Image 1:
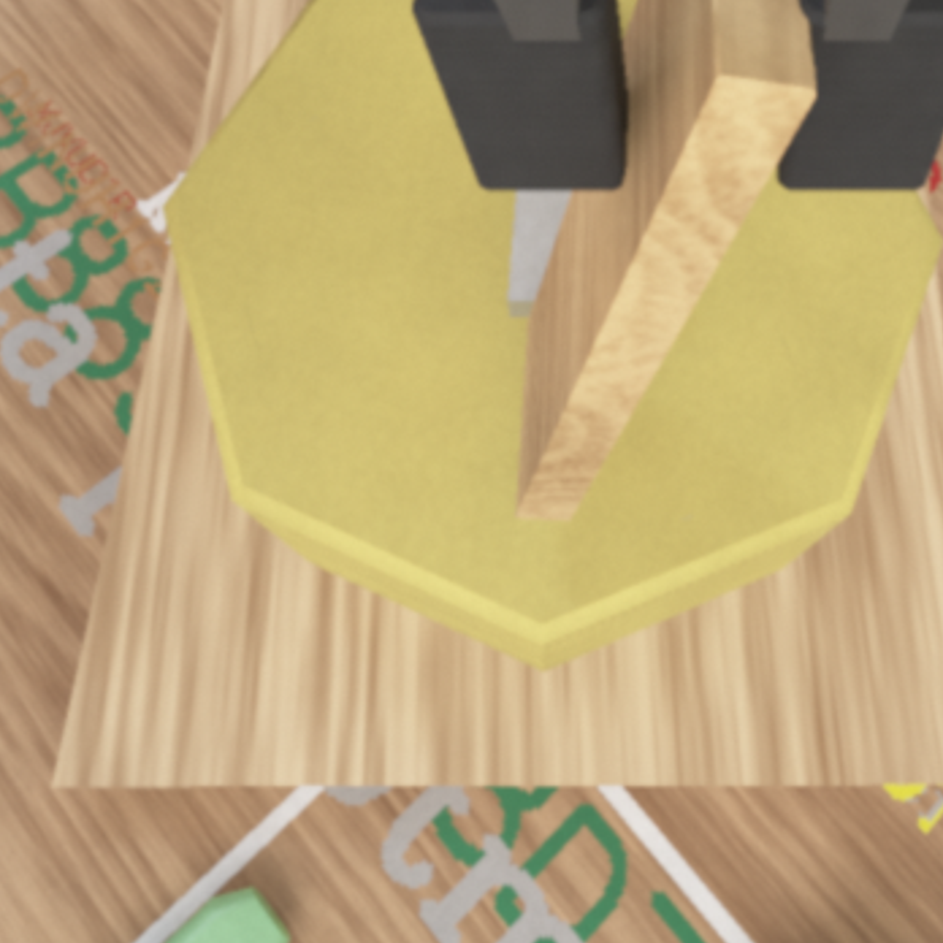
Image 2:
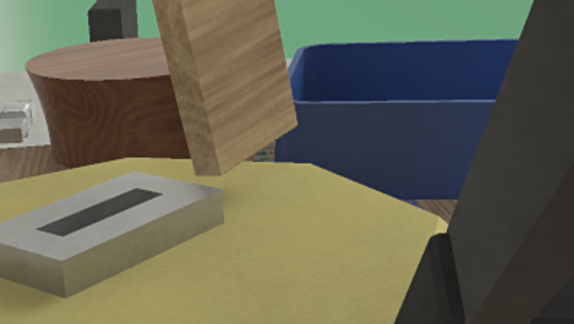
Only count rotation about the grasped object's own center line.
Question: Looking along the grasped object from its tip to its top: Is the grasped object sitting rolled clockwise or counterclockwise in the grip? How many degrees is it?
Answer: Clockwise, 1 deg
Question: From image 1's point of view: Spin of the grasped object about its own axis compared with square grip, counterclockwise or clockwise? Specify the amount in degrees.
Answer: Counterclockwise, 1 deg
